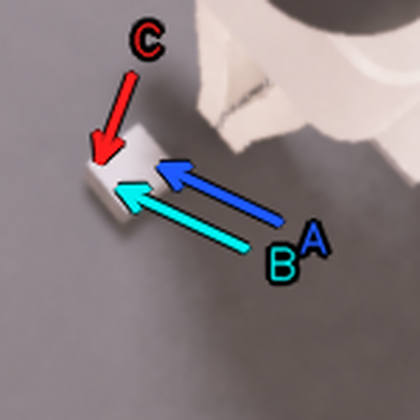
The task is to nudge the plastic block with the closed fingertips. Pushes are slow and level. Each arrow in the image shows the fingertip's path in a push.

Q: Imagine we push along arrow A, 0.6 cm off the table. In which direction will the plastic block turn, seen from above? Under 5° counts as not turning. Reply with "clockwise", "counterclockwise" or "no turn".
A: counterclockwise

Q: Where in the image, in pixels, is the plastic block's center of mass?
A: (130, 174)

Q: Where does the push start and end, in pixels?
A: From (278, 221) to (162, 166)
